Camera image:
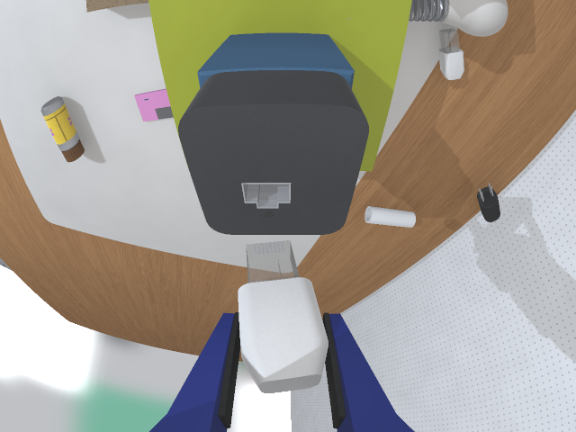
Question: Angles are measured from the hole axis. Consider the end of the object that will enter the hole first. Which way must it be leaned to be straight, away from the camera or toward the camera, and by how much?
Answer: Toward the camera, 15°

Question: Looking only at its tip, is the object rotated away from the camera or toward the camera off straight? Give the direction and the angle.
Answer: Away from the camera, 15°

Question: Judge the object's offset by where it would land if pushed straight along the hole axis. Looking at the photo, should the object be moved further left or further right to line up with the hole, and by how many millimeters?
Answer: Further left, 1 mm

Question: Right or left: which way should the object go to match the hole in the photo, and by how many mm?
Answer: Left, 1 mm

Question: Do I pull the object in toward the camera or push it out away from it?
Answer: Pull it in toward the camera, 10 mm.

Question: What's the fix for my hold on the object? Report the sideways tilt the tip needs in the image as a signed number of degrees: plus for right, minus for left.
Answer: 7°

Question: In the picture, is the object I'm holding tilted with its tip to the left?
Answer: Yes

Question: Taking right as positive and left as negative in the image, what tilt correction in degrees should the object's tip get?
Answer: 7°
